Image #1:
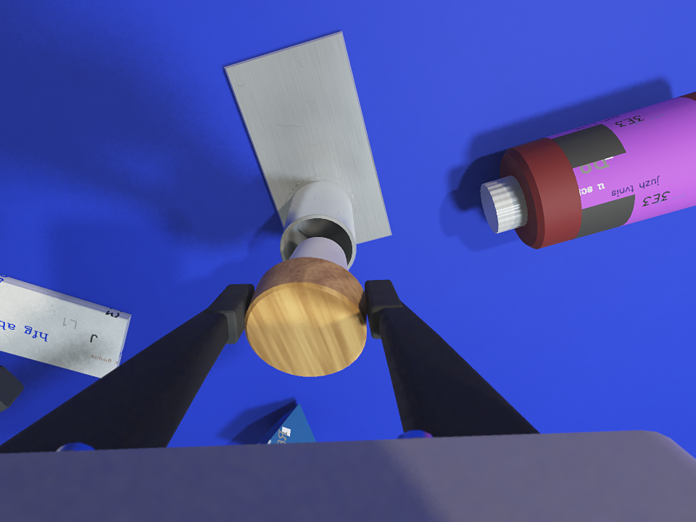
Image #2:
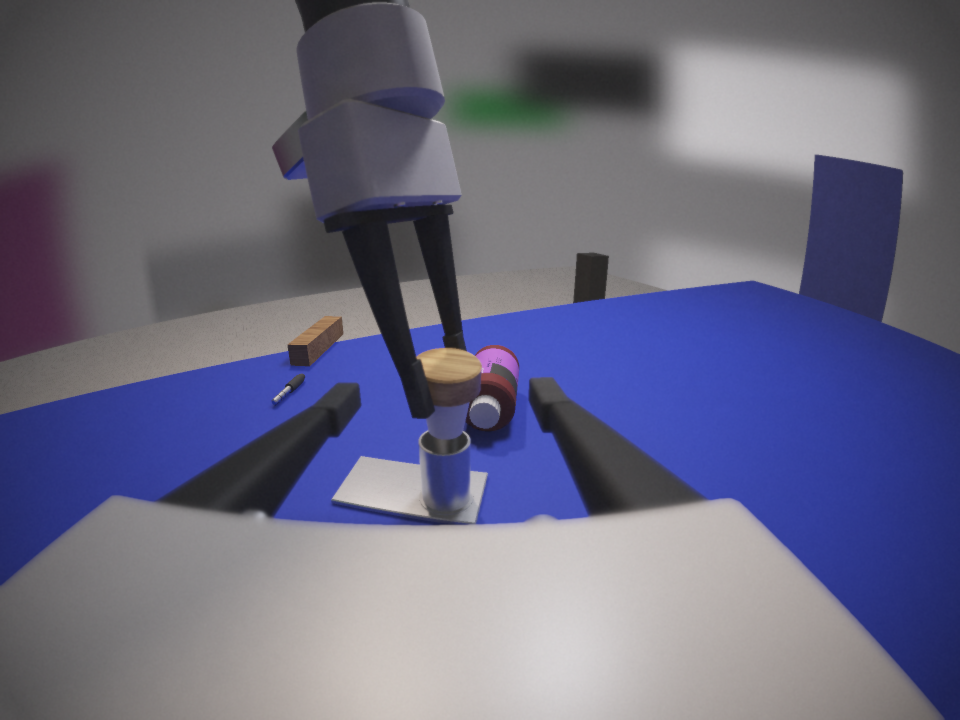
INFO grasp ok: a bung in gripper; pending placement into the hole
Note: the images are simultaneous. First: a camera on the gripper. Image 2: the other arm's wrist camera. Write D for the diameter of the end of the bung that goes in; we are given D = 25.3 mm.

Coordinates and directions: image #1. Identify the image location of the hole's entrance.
(318, 250)
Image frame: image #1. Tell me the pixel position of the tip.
(319, 260)
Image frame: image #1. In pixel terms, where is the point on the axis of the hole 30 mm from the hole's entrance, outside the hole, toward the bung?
(315, 290)
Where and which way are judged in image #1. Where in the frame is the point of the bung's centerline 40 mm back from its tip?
(305, 332)
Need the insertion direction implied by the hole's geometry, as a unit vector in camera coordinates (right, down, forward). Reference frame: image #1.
[-0.03, -0.45, 0.89]
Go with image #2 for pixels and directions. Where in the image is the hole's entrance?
(444, 440)
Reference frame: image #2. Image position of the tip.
(445, 428)
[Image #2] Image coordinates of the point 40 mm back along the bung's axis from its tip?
(446, 365)
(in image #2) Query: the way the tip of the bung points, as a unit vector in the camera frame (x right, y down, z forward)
[-0.06, 0.88, 0.48]
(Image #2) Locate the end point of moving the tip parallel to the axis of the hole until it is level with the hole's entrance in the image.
(445, 439)
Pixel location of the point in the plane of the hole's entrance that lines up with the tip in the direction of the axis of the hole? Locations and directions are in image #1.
(320, 251)
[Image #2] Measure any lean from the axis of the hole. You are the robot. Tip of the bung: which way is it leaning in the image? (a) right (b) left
b
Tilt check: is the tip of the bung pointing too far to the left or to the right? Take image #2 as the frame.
left
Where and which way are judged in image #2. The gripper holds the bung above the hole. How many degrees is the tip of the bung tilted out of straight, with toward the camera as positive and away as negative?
-6.1°
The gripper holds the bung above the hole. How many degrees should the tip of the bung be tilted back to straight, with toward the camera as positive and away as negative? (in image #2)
+6.1°
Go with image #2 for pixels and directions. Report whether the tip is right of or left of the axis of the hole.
right
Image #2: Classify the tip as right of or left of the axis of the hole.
right
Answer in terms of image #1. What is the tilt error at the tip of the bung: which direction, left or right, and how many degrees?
Right, 4.0°
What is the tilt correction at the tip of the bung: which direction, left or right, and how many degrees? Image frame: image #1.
Left, 4.0°
